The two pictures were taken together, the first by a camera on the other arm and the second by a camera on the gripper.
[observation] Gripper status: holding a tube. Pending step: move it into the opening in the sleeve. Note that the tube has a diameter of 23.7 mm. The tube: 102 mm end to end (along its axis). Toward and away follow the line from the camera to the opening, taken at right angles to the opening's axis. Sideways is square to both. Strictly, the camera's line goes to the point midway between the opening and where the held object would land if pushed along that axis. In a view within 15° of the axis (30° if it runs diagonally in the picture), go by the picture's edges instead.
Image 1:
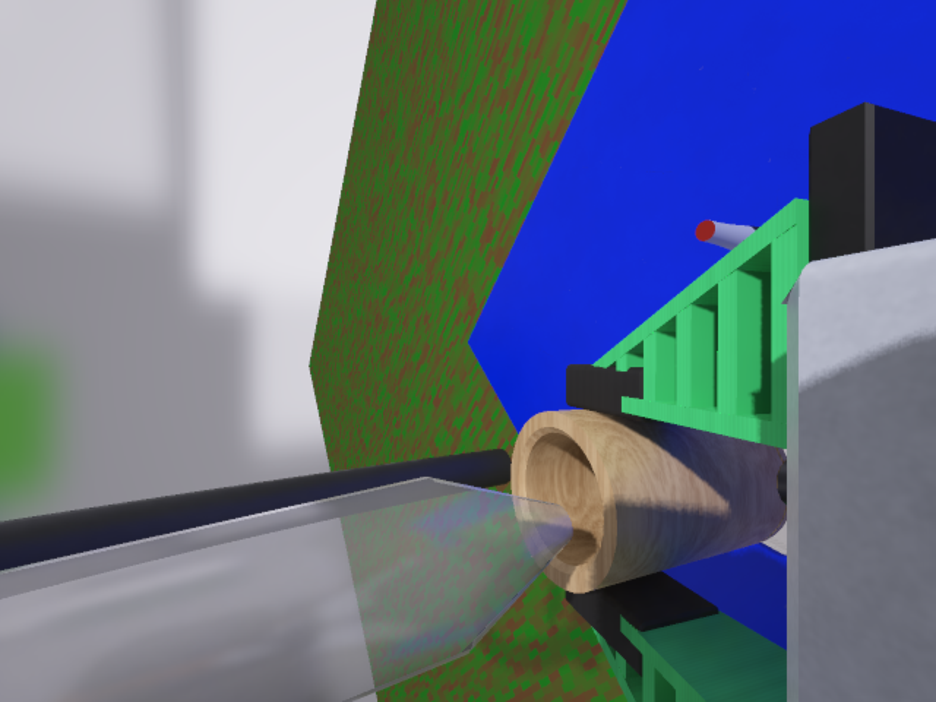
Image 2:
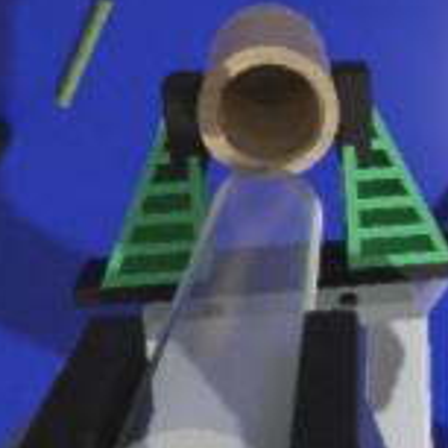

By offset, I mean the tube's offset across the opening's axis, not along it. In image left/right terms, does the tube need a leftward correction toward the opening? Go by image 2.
Yes
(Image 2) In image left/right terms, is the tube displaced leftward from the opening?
No
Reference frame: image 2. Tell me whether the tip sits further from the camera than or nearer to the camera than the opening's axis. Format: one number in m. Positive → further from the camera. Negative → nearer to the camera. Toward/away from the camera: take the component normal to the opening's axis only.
0.013
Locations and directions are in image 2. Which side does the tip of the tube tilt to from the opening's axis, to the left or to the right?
Right
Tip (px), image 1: [561, 522]
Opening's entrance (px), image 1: [554, 497]
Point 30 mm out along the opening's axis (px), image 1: [409, 520]
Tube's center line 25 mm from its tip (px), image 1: [415, 567]
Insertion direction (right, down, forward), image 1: [0.91, 0.01, 0.42]
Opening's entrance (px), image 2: [268, 114]
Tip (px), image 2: [276, 177]
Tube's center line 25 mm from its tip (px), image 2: [264, 225]
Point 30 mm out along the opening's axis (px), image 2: [268, 162]
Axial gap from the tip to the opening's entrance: 0.008 m
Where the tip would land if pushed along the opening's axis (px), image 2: [275, 164]
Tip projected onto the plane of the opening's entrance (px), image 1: [600, 515]
